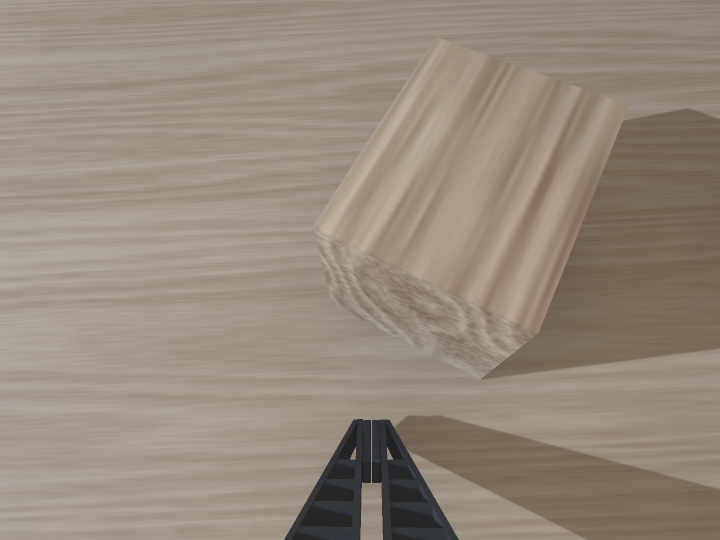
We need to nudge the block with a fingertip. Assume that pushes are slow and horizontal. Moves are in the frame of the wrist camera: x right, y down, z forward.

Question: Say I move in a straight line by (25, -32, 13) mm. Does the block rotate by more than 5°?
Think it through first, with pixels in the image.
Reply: The push goes from (371, 429) to (448, 317).
In the image, it goes mostly up.
The center of mass is at (459, 219). Projected to the push's height, it's at (448, 249).
The push's line passes right of the center of mass.
Pushing up, right of the center of mass, turns it counterclockwise.
Answer: Yes
